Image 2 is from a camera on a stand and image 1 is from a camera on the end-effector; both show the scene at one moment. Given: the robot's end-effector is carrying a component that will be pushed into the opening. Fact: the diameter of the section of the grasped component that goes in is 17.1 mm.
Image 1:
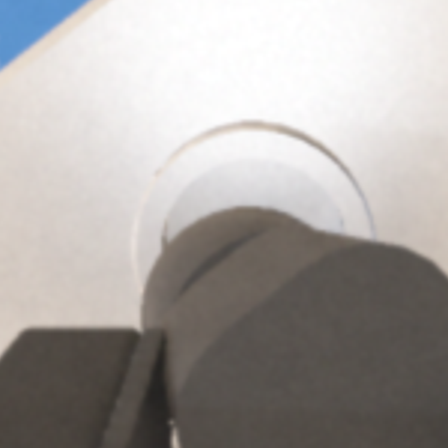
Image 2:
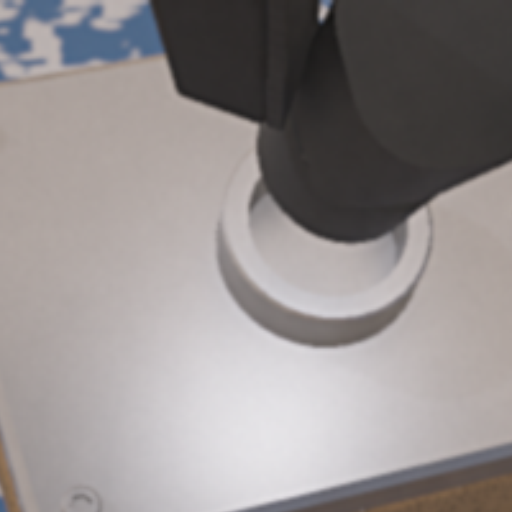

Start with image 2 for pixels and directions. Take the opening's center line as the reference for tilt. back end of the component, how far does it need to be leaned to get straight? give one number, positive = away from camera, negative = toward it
+3°
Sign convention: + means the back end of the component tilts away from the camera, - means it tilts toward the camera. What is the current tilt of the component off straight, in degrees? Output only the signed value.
-3
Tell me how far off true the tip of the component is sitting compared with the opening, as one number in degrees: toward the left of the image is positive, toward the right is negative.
13°
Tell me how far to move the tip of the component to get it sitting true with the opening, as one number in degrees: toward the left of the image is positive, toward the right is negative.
-13°
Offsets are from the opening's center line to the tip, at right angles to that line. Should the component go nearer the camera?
No
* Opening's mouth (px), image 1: [254, 252]
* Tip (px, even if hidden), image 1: [244, 310]
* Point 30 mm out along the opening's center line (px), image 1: [255, 324]
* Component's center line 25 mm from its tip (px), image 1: [335, 403]
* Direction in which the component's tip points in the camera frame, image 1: [-0.28, -0.33, 0.90]
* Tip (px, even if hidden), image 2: [337, 161]
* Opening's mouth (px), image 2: [329, 220]
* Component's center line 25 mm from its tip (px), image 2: [436, 69]
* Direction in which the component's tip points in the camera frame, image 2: [-0.45, 0.10, 0.89]
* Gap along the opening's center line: 1.71 cm
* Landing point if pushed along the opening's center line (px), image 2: [315, 232]
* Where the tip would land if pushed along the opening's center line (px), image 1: [245, 272]
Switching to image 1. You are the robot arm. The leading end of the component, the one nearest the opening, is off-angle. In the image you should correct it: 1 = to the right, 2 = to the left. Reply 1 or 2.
1
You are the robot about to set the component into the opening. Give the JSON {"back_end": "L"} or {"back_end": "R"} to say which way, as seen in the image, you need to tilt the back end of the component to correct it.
{"back_end": "L"}
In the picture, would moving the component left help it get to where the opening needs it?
No
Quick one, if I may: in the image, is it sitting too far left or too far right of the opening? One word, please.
left
